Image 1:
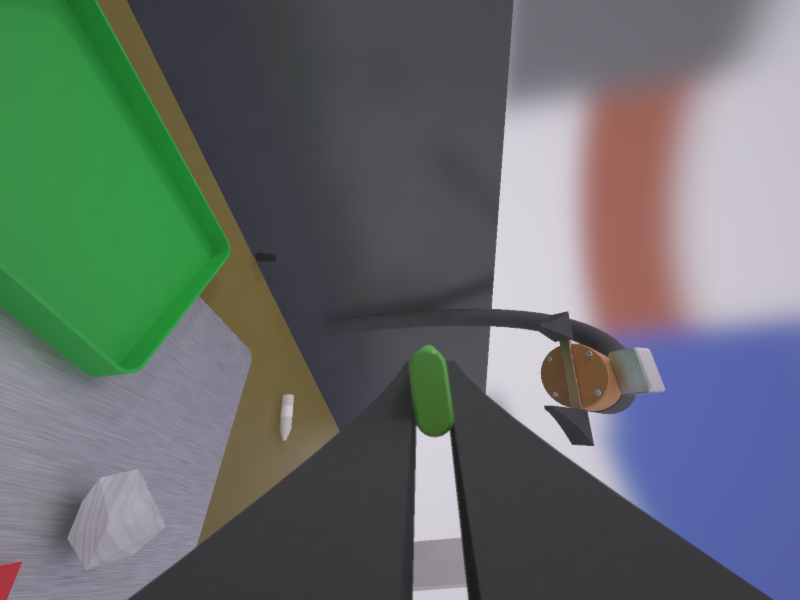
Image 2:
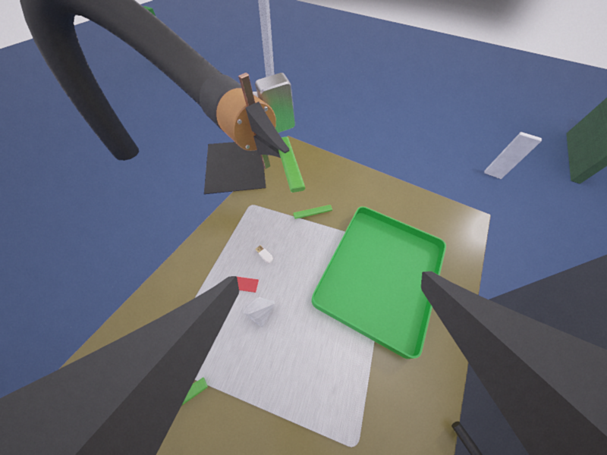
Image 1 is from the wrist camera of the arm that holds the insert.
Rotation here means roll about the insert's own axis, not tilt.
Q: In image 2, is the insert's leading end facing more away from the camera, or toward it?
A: Toward
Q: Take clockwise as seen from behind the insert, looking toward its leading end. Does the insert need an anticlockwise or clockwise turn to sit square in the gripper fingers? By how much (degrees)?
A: Clockwise, 5 degrees
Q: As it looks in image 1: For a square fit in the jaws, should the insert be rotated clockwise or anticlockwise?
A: Clockwise
